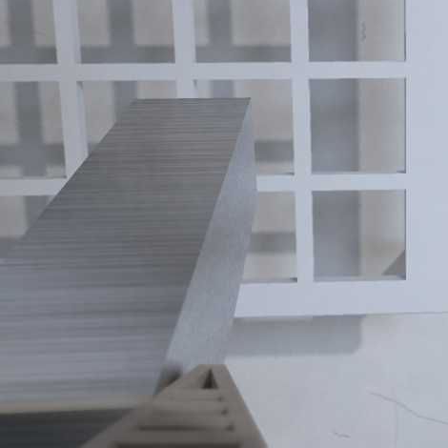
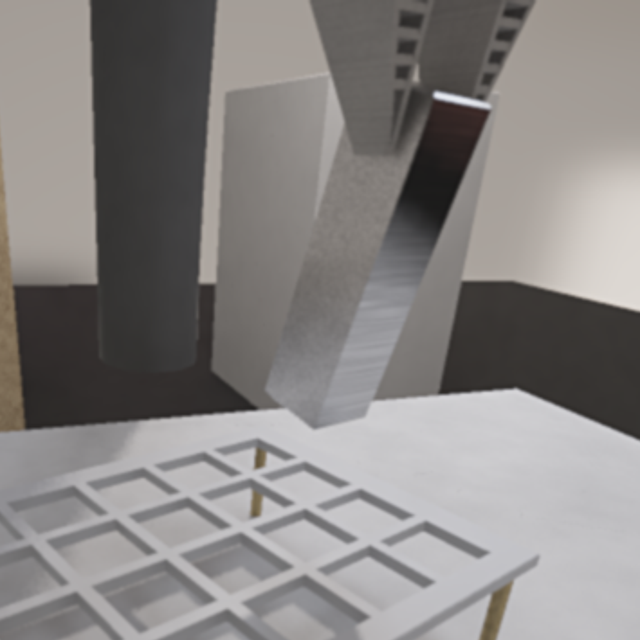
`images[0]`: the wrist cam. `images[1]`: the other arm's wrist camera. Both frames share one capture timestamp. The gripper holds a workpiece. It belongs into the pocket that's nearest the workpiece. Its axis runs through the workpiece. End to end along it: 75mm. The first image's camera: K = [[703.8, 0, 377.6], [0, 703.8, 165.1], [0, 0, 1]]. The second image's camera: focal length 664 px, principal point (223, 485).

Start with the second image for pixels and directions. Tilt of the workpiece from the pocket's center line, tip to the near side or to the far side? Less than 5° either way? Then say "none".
far side
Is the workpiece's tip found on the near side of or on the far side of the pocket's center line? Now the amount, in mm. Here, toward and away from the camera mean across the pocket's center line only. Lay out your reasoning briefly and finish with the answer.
Tip at (314, 406), pocket at (305, 533)
Gap along the axis ≈ 39.8 mm
Pushed straight in, it lands at (298, 535)
Its miss has a component of 2.6 px to the near side
Scale that way ≈ 1.69 px/mm
Offset = 2.6 / 1.69 = 1.5 mm
=> 1.5 mm to the near side
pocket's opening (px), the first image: (244, 128)
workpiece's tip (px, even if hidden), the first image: (199, 149)
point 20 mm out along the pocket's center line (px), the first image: (230, 138)
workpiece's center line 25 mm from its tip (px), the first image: (170, 214)
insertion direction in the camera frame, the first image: [-0.05, -0.16, 0.99]
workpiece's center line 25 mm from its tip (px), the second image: (345, 319)
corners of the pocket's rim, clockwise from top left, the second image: (251, 528), (305, 508), (360, 539), (305, 562)
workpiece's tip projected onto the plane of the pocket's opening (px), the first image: (234, 126)
